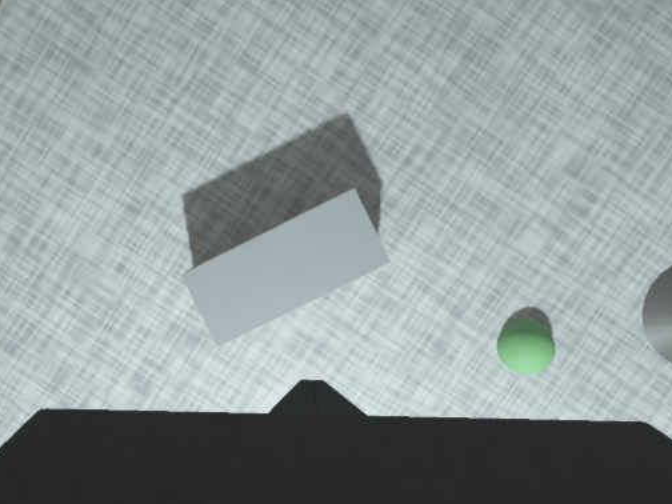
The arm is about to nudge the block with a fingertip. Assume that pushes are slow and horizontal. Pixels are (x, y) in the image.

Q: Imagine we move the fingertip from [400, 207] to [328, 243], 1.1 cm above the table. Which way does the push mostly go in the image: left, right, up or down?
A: left

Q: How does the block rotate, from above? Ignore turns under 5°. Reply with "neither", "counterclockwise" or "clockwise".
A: neither
